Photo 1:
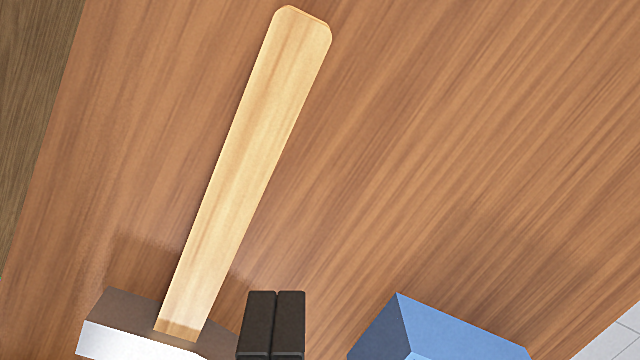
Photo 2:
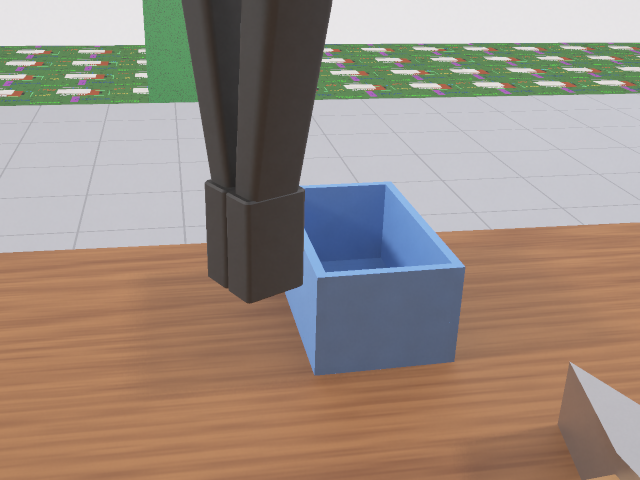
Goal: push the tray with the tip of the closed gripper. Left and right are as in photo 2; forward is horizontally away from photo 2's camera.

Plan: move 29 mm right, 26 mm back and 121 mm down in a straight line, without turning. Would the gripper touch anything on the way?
Yes
